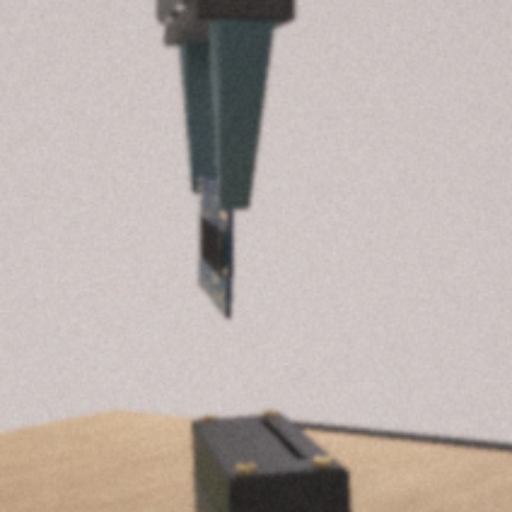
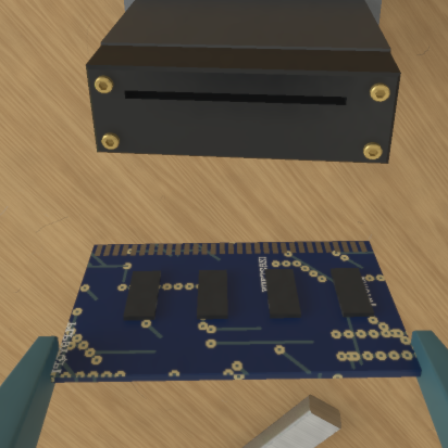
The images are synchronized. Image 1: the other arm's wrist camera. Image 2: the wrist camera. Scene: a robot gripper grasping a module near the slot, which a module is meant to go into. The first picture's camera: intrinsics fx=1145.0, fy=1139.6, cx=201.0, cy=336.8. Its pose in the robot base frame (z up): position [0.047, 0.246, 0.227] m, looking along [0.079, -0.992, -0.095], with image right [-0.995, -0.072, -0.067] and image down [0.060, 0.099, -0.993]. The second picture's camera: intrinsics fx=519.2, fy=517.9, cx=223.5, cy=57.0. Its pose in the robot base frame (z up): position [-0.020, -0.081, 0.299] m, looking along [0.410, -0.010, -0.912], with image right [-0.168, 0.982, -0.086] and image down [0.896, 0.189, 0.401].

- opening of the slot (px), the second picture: (233, 97)
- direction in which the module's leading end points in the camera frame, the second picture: [-0.01, -0.34, 0.94]
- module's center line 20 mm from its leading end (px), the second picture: (234, 314)

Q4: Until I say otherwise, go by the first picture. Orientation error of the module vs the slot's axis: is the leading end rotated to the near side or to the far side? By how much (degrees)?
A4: 5° to the far side
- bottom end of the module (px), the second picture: (231, 244)
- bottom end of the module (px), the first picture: (213, 300)
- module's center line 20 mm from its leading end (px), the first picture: (214, 229)
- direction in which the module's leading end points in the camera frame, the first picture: [-0.01, 0.98, 0.18]
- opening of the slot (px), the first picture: (280, 437)
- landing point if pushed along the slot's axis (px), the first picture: (223, 443)
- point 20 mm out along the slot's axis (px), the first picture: (276, 368)

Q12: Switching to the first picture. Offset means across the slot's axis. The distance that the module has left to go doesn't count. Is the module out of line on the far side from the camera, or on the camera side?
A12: On the camera side, 4.7 mm.

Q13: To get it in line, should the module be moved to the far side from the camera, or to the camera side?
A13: To the far side from the camera, 4.7 mm.

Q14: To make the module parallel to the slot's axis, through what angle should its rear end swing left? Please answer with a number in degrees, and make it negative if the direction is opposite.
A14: 5

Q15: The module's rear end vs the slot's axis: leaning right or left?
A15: right
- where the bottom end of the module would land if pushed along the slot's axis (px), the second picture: (241, 146)

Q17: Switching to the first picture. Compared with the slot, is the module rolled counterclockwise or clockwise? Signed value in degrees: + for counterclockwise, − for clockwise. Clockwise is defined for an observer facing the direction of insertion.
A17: 0

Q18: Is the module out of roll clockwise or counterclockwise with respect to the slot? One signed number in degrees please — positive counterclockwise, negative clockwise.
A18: 0
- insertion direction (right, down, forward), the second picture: [0.09, -0.40, 0.91]
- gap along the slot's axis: 40.7 mm
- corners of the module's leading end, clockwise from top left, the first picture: (198, 285), (203, 285), (231, 319), (225, 319)
